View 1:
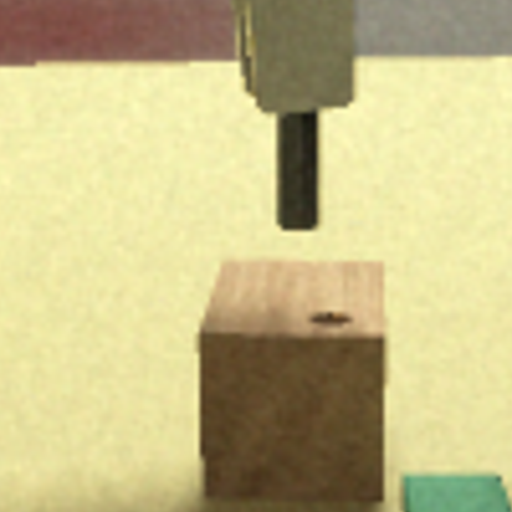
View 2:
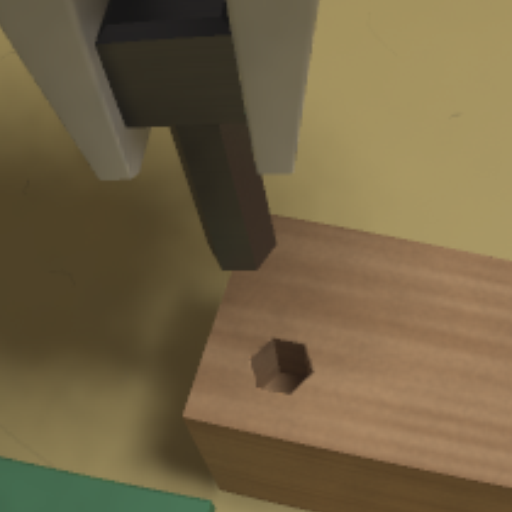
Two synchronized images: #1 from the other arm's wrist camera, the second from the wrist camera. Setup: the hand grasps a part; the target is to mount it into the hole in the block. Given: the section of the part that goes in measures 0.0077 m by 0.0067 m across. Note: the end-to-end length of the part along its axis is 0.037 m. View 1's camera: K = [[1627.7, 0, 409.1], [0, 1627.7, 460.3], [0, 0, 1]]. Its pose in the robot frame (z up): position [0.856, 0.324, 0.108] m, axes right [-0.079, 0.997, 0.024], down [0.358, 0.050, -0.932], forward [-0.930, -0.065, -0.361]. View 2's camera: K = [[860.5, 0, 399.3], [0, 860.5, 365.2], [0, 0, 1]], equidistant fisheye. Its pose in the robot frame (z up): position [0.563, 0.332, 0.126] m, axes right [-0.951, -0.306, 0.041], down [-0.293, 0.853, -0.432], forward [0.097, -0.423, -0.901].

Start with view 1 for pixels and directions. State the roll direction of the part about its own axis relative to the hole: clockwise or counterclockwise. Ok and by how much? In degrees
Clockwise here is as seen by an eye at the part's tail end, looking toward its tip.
counterclockwise, 12°
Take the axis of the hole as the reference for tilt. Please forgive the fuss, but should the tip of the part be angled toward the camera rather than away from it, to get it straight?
Yes
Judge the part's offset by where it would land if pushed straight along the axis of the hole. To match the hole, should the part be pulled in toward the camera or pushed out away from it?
Pushed out
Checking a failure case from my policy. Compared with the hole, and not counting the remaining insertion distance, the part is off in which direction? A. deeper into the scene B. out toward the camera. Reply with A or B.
B
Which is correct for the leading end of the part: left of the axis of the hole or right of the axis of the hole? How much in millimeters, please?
left, 5.6 mm
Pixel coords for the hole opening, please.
(330, 318)
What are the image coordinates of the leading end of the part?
(297, 225)
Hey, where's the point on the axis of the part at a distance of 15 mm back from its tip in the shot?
(298, 135)
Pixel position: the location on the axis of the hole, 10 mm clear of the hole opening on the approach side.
(330, 261)
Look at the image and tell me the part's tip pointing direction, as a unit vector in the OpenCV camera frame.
[-0.04, 0.92, 0.40]
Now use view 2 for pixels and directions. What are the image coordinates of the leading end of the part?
(242, 245)
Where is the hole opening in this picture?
(280, 365)
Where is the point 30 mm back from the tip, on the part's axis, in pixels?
(188, 46)
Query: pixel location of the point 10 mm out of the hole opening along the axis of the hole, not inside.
(273, 326)
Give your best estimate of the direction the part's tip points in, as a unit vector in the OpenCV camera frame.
[0.00, 0.43, 0.90]
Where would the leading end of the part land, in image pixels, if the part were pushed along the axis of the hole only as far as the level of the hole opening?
(258, 320)
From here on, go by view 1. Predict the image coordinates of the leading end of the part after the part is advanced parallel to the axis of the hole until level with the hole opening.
(297, 325)
